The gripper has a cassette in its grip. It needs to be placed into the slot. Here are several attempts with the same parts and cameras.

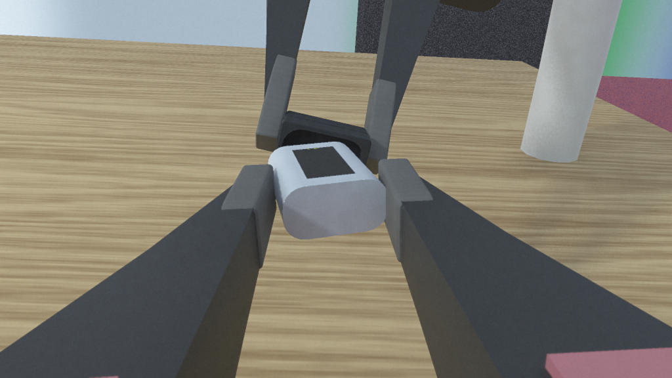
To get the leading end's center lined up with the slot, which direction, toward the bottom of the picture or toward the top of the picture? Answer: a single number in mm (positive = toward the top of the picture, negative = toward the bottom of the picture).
-1.0
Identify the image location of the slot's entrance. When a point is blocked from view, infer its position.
(321, 157)

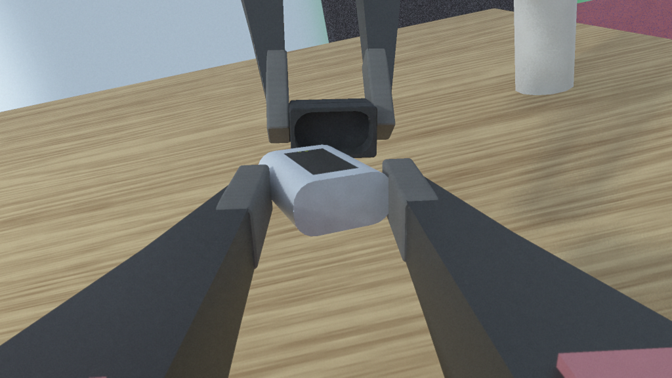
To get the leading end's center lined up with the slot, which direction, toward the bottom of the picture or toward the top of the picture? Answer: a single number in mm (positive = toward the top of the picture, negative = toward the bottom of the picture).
6.7
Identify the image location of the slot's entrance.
(334, 133)
